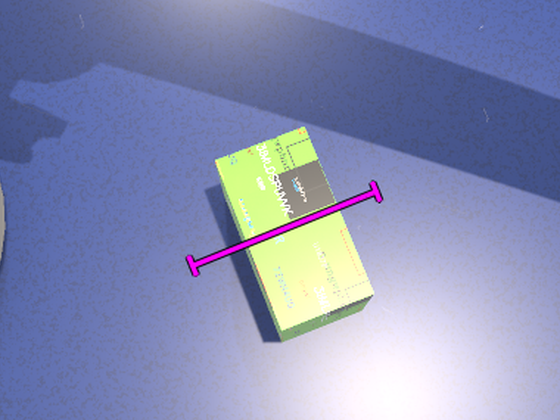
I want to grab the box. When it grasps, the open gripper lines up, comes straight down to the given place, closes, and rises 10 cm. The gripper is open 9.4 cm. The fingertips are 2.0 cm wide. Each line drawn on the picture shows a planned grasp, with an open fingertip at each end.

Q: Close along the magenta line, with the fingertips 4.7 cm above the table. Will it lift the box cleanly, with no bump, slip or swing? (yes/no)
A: yes
